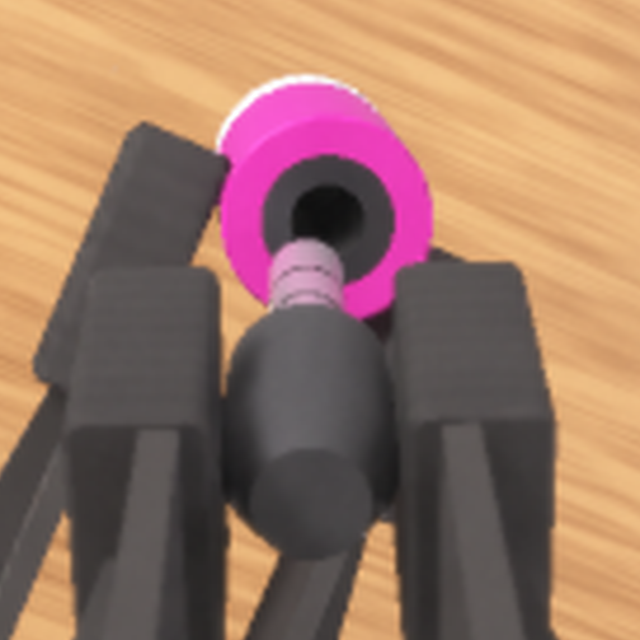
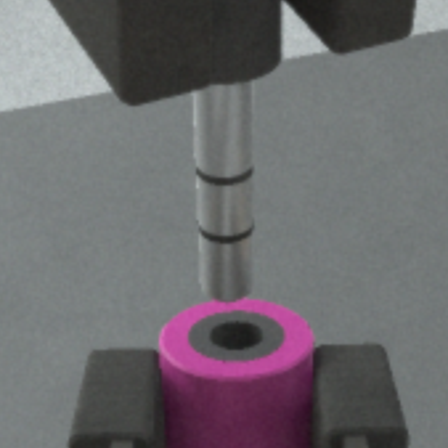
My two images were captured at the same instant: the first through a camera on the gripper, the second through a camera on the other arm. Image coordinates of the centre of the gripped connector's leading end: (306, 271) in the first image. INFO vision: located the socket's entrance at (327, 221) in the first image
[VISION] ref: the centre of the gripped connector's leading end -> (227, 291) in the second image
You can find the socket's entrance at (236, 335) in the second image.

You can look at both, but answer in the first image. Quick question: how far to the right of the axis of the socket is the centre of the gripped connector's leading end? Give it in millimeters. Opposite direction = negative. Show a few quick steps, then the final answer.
Leading end at (306, 271), socket at (327, 221)
Gap along the axis ≈ 8.4 mm
Pushed straight in, it lands at (301, 256)
Its miss has a component of 26.3 px to the left
Scale that way ≈ 11.0 px/mm
Offset = 26.3 / 11.0 = 2.4 mm
Answer: -2.4
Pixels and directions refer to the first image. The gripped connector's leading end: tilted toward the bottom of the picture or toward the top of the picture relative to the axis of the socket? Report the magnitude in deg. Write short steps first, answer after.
Leading end at (306, 271)
50 mm back along its center line: (310, 474)
If it were straight, that would be at (346, 397)
The difference has a component of 77.9 px toward the bottom of the picture
At about 14.17 px/mm, that's 77.9 / 14.17 = 5.5 mm
Its rear end leans asin(5.5 / 50) = 6° that way, so its leading end points toward the top of the picture
Answer: Up, 6°
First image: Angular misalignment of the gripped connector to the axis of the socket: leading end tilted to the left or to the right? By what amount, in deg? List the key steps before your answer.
Leading end at (306, 271)
50 mm back along its center line: (310, 474)
If it were straight, that would be at (346, 397)
The difference has a component of 35.8 px to the left
At about 14.67 px/mm, that's 35.8 / 14.67 = 2.4 mm
Its rear end leans asin(2.4 / 50) = 3° that way, so its leading end points to the right
Answer: Right, 3°
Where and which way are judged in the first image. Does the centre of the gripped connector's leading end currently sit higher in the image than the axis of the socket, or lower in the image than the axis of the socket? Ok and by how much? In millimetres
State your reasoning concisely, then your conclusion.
Leading end at (306, 271), socket at (327, 221)
Gap along the axis ≈ 8.4 mm
Pushed straight in, it lands at (301, 256)
Its miss has a component of 34.0 px toward the bottom of the picture
Scale that way ≈ 10.87 px/mm
Offset = 34.0 / 10.87 = 3.1 mm
Answer: Lower, 3.1 mm
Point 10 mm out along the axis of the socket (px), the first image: (335, 239)
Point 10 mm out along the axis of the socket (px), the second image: (234, 264)
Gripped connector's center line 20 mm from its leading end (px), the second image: (223, 141)
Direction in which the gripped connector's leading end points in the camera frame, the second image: [0.02, 0.70, 0.71]
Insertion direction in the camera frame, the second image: [0.02, 0.78, 0.63]
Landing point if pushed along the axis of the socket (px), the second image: (229, 352)
